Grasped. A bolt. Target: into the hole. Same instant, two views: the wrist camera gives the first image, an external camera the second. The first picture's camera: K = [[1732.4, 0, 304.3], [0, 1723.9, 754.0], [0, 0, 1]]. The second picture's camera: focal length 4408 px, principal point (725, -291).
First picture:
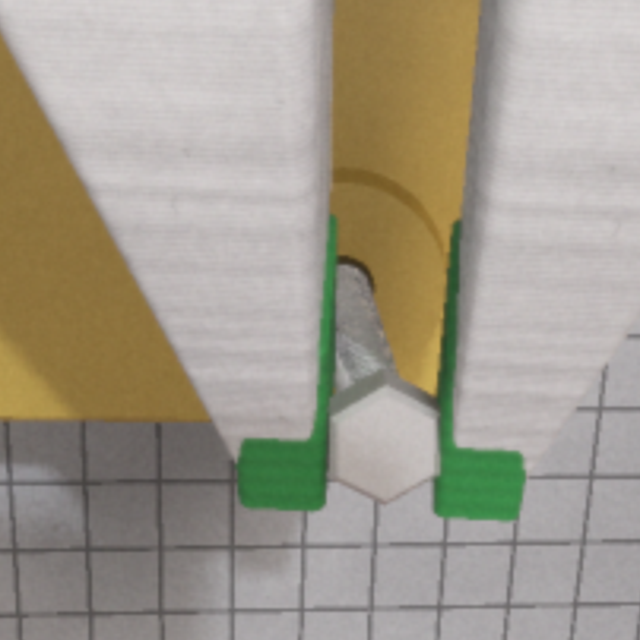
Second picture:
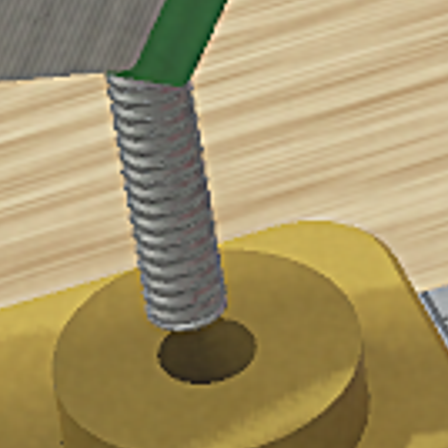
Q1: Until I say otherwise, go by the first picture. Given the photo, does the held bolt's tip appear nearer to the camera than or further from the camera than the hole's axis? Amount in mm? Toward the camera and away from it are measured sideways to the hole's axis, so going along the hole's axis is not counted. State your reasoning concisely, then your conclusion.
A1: The first picture: tip at (341, 290), hole at (341, 288)
The second picture: tip at (187, 310), hole at (207, 350)
Let g be the gap along the axis, d the offset away from the first picture's camera, and s the offset to the right in the first picture
s ≈ 0.0 mm
In the first picture it looks 0.2 mm out along the axis: 0.29 g + 0.96 d = 0.2
In the second picture it looks 2.5 mm out along the axis: 0.75 g + 0.06 d + 0.66 s = 2.5
Solving: g = 3.4 mm, d = -0.8 mm
Final answer: Nearer, 0.8 mm

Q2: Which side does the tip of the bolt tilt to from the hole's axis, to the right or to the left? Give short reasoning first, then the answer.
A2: Tip at (341, 290)
30 mm back along its center line: (376, 415)
If it were straight, that would be at (324, 415)
The difference has a component of 52.3 px to the right
At about 13.77 px/mm, that's 52.3 / 13.77 = 3.8 mm
Its tail end leans asin(3.8 / 30) = 7° that way, so its tip points to the left
Final answer: Left

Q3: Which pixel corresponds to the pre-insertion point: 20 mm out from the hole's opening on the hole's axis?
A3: (331, 364)

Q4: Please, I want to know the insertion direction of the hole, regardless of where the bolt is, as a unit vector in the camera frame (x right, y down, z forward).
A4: [0.06, -0.53, 0.85]

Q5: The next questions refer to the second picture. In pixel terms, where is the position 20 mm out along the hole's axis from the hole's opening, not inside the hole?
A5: (171, 88)

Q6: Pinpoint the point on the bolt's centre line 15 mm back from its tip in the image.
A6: (151, 95)

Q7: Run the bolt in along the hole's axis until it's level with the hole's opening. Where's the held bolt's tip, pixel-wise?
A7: (193, 354)

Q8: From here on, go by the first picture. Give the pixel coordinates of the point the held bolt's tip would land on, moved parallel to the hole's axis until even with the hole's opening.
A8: (342, 279)

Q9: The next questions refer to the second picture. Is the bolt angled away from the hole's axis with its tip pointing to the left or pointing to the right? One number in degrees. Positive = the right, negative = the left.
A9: 1
